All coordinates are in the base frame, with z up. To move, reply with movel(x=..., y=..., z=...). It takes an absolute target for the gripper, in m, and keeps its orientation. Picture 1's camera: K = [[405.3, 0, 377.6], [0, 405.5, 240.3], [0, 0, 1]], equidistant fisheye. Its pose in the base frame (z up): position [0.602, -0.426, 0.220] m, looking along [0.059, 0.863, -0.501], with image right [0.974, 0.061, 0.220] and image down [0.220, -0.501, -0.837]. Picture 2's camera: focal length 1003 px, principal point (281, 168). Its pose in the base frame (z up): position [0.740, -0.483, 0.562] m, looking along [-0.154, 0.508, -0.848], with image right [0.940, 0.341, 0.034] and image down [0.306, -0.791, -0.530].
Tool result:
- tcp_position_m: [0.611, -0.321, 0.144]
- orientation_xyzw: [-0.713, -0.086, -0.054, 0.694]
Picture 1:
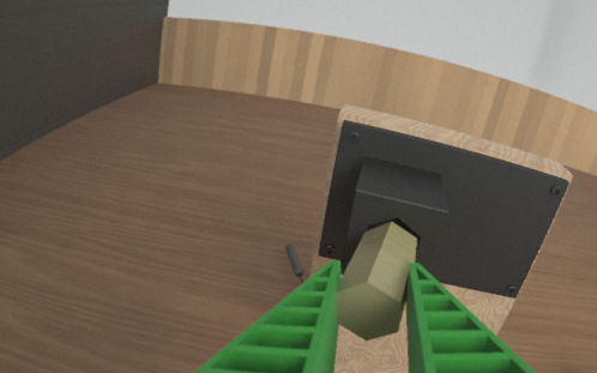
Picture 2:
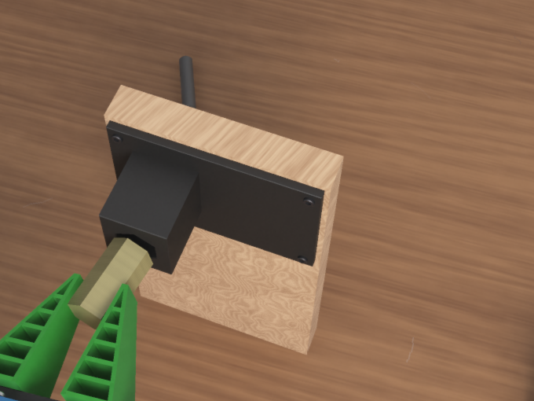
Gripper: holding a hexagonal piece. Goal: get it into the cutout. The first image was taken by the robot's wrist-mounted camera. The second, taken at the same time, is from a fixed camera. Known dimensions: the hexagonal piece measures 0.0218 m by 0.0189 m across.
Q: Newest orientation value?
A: [-0.713, -0.086, -0.054, 0.694]
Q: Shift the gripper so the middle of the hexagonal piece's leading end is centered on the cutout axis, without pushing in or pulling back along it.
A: movel(x=0.611, y=-0.321, z=0.144)
